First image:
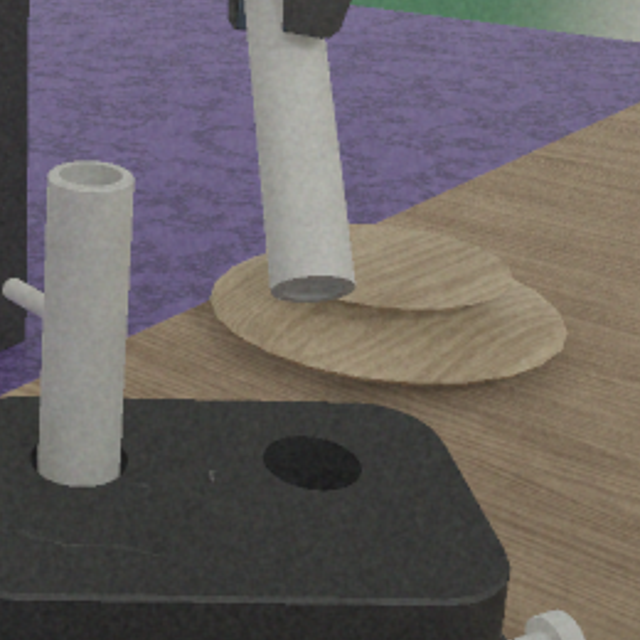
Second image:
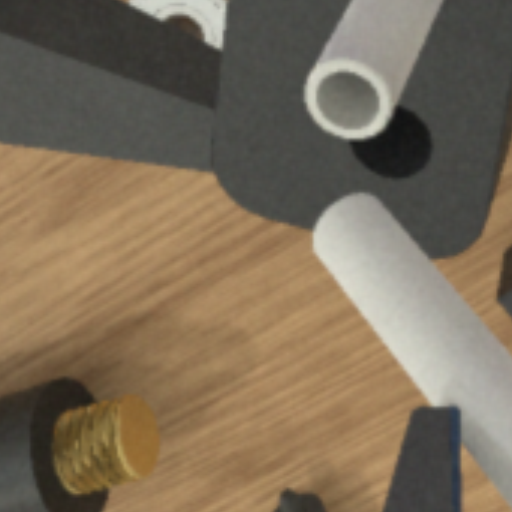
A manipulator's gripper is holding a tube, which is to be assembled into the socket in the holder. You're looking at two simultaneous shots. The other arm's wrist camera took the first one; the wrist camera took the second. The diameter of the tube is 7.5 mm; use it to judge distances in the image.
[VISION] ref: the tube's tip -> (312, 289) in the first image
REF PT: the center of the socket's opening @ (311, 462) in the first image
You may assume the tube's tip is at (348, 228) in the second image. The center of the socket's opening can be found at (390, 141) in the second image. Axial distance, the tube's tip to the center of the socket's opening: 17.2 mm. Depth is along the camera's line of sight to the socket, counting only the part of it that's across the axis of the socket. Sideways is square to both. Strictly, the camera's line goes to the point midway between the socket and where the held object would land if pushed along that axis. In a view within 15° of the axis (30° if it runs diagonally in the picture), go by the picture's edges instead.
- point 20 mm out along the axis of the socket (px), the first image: (329, 260)
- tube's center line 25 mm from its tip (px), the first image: (286, 44)
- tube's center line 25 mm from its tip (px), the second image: (494, 408)
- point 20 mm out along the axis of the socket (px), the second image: (339, 257)
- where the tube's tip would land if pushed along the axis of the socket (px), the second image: (391, 130)
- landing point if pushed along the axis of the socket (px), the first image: (298, 462)

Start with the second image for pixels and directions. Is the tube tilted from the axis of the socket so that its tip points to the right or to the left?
left

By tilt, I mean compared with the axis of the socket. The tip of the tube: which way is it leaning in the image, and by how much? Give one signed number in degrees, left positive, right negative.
42°

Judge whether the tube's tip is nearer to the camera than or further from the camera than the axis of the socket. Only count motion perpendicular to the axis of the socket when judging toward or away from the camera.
nearer

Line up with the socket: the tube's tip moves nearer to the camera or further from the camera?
further

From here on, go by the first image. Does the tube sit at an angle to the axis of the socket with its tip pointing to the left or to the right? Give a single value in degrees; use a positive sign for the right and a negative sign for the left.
11

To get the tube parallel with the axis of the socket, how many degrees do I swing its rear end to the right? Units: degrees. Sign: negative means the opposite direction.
11
